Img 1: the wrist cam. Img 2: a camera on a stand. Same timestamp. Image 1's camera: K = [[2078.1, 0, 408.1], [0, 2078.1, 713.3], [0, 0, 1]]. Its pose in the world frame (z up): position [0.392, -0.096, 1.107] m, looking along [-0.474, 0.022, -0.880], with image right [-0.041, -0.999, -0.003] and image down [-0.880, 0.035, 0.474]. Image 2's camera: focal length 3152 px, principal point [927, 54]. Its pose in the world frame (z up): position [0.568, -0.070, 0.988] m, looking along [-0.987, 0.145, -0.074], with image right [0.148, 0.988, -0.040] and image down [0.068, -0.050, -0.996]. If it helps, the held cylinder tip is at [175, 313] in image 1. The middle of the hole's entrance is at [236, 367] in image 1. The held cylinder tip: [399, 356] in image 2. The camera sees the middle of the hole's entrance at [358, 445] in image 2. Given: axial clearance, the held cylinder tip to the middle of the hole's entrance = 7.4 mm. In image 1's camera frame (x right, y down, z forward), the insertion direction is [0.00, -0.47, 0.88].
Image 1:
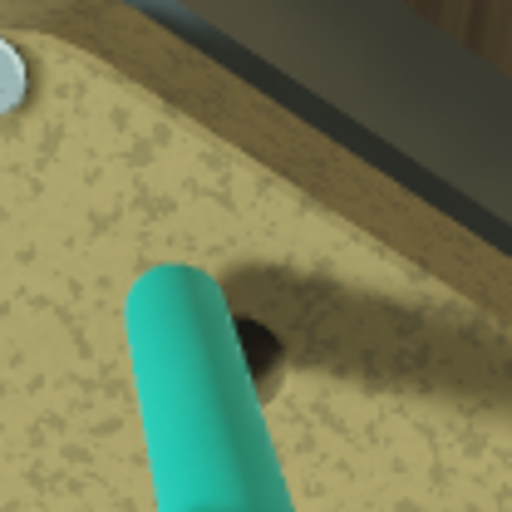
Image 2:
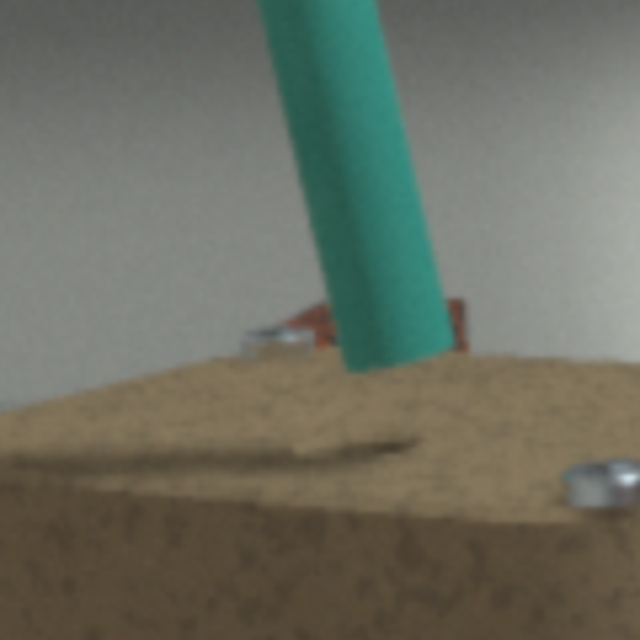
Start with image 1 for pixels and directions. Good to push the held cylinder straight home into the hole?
No. Tilt the held cylinder's rear end 9° to the left and 4° further from the camera, pivoting on its tip. Shift the held cylinder 5.7 mm to the right and 5.4 mm further from the camera. Then slide it straight in.
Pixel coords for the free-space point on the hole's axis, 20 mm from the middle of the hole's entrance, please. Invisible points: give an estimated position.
[215, 457]
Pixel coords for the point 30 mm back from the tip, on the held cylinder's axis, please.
[209, 447]
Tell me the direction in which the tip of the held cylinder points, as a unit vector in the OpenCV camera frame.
[-0.17, -0.46, 0.87]
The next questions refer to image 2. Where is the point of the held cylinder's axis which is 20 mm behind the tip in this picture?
[334, 81]
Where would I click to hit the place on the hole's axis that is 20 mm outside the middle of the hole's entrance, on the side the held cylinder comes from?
[343, 172]
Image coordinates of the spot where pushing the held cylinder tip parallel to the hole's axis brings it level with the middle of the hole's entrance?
[405, 460]
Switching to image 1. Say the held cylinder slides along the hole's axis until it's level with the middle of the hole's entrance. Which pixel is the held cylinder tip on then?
[185, 285]
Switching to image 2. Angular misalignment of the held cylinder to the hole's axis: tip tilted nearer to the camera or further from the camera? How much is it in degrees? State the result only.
0°
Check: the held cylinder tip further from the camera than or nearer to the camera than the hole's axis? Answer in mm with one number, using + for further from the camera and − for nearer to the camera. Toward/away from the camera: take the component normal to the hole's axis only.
-7.2
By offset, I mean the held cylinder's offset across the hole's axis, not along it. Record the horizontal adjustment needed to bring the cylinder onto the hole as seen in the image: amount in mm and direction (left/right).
3.3 mm left
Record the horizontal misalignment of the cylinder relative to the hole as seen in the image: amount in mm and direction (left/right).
3.3 mm right
